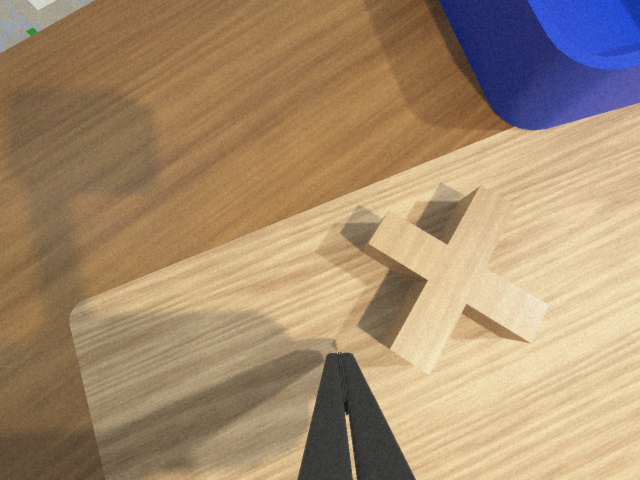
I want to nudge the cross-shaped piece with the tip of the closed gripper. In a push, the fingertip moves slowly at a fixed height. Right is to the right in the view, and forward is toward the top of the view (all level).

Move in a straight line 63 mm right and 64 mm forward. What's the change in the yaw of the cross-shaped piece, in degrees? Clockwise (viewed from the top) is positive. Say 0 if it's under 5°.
25

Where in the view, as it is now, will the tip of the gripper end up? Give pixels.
(454, 231)

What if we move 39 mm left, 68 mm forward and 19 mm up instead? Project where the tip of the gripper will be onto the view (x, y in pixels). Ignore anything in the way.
(258, 212)

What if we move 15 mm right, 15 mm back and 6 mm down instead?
(368, 386)
